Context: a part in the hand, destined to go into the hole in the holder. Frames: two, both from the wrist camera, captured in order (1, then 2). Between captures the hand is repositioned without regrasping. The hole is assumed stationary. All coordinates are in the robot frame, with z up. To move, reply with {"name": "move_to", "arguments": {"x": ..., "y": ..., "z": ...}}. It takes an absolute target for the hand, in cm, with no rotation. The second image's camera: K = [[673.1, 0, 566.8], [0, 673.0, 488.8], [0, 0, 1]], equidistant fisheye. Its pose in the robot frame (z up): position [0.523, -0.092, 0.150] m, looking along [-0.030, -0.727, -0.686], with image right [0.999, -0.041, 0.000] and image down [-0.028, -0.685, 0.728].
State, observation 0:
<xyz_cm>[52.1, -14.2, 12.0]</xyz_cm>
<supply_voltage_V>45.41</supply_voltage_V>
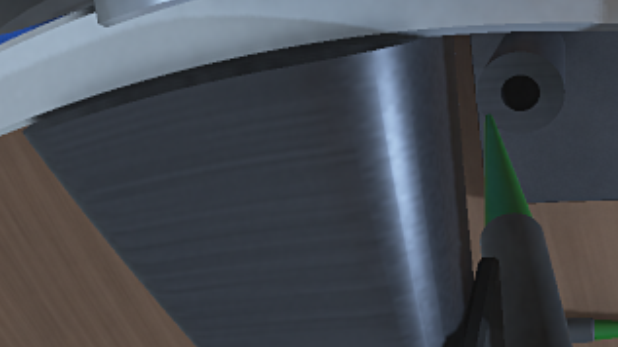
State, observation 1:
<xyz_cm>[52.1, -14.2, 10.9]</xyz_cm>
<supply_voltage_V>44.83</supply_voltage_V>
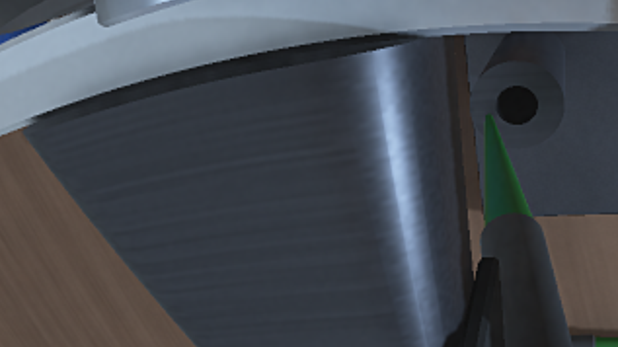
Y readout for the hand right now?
-14.2 cm
